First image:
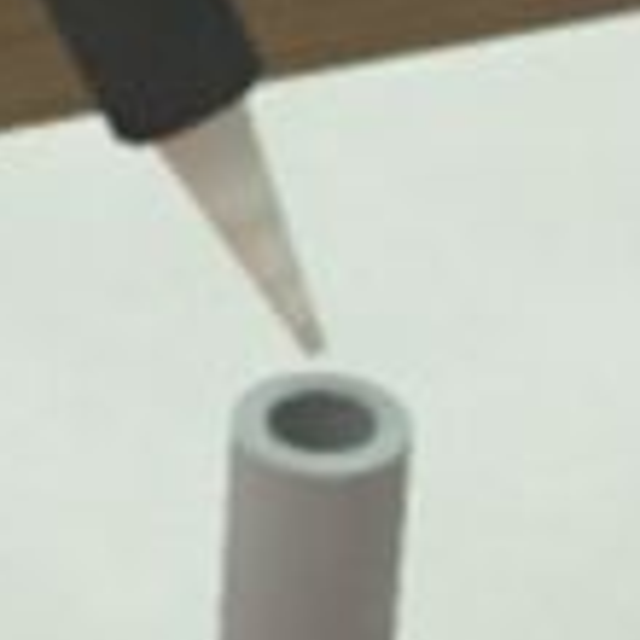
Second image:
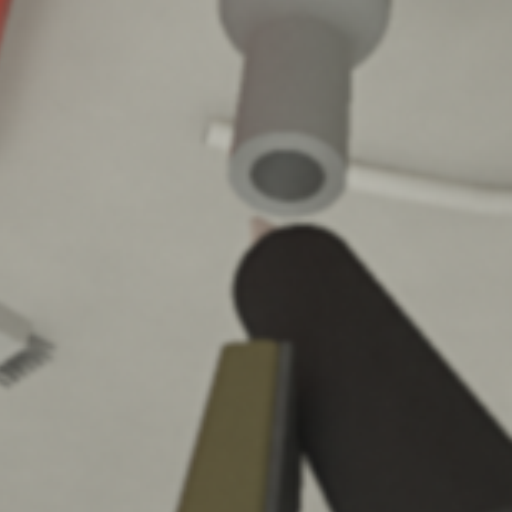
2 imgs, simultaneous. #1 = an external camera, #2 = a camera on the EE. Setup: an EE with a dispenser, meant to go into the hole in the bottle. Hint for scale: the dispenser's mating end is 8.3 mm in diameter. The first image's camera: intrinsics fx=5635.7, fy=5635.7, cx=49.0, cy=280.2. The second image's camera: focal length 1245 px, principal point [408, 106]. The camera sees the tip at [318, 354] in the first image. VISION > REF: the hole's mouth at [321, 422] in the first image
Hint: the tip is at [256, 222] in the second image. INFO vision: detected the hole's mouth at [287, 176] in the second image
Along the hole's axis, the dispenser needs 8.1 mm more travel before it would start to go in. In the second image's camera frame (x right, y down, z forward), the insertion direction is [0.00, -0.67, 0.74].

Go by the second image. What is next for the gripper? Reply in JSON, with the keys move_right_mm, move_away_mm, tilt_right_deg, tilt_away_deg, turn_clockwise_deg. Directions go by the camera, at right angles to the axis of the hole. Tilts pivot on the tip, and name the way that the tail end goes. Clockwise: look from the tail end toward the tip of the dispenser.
{"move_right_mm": 2.9, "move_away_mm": 0.4, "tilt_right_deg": -13, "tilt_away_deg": 32, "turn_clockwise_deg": 0}
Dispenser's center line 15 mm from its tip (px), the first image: [229, 180]
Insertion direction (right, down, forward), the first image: [-0.03, 0.84, 0.54]
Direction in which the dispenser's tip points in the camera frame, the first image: [0.45, 0.87, 0.19]
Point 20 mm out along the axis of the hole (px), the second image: [273, 311]
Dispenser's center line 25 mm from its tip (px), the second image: [304, 297]
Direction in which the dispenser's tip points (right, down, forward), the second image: [-0.29, -0.19, 0.94]
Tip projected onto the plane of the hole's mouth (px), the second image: [262, 171]
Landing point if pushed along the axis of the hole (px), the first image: [312, 442]
